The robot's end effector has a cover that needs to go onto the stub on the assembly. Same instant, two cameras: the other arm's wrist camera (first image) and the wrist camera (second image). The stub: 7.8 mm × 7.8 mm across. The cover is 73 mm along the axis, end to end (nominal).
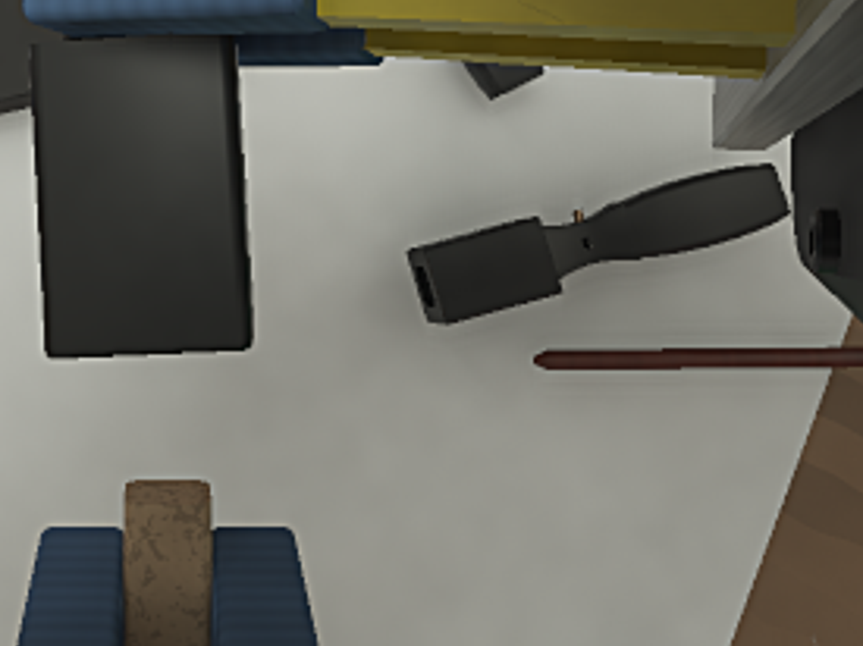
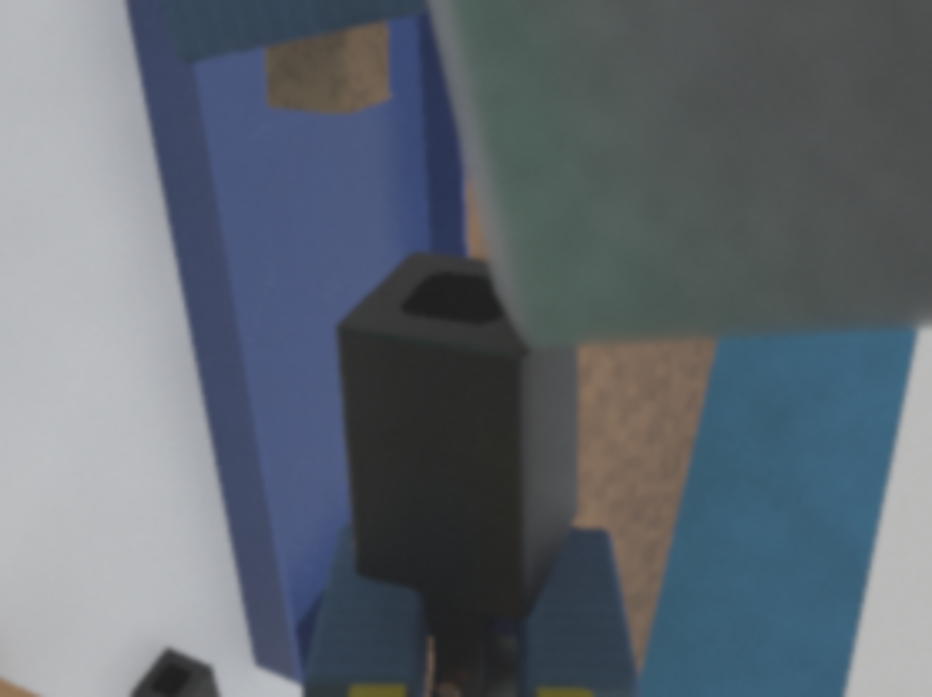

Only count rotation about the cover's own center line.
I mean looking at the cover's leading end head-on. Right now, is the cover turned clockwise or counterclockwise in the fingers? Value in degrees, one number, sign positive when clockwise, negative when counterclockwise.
19

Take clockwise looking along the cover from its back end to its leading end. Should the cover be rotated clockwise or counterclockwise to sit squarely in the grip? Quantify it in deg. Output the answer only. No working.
Clockwise, 19°

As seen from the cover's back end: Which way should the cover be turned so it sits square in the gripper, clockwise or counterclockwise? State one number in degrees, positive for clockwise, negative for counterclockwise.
19

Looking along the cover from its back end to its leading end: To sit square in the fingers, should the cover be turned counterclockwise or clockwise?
Clockwise
